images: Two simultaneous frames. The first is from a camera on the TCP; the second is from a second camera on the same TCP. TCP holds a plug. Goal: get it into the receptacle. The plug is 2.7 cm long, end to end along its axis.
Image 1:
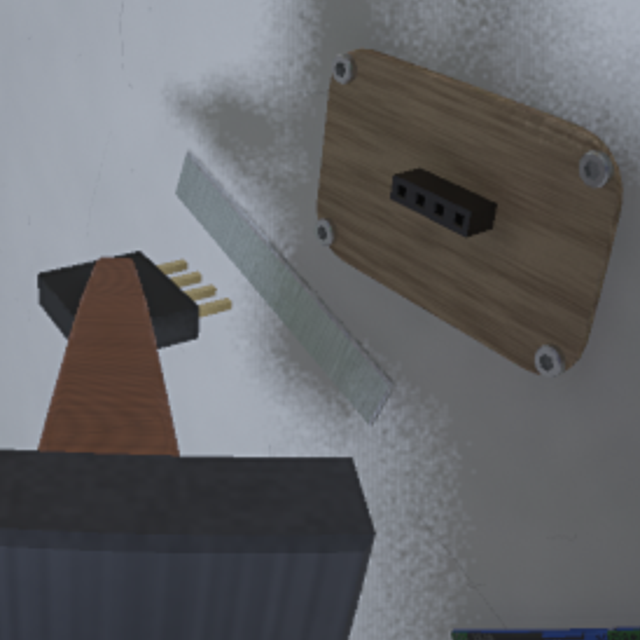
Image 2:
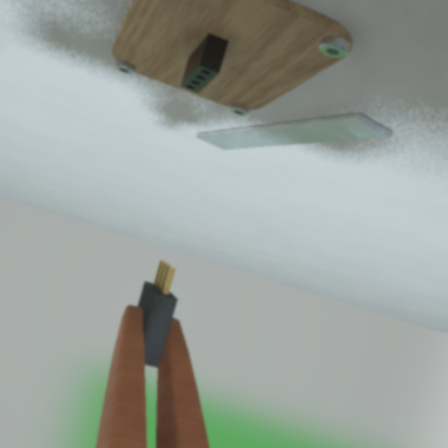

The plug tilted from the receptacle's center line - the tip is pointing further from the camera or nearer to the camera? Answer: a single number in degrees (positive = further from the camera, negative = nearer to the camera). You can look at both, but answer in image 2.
-6
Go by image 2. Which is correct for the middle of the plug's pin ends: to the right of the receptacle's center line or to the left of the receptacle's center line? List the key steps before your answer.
Tip at (167, 263), receptacle at (198, 80)
Gap along the axis ≈ 47.6 mm
Pushed straight in, it lands at (217, 96)
Its miss has a component of 22.6 px to the right
Scale that way ≈ 3.75 px/mm
Offset = 22.6 / 3.75 = 6.0 mm
So: Right
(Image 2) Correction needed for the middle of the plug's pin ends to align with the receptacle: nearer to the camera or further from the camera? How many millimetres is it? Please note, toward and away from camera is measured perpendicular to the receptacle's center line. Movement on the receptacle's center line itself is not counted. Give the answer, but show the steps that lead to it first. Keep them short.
Image 2: tip at (167, 263), receptacle at (198, 80)
Image 1: tip at (206, 283), receptacle at (428, 205)
Let g be the gap along the axis, d the offset away from image 2's camera, and s the offset to the right in image 2
s ≈ 6.0 mm
In image 2 it looks 47.7 mm out along the axis: 0.95 g + 0.3 d - 0.01 s = 47.7
In image 1 it looks 39.8 mm out along the axis: 0.69 g + 0.67 d + 0.27 s = 39.8
Solving: g = 47.8 mm, d = 7.7 mm
So: 7.7 mm nearer
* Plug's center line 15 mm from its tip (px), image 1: (127, 302)
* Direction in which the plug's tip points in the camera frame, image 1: [0.89, -0.18, 0.41]
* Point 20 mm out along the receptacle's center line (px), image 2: (176, 154)
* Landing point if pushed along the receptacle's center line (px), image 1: (399, 227)
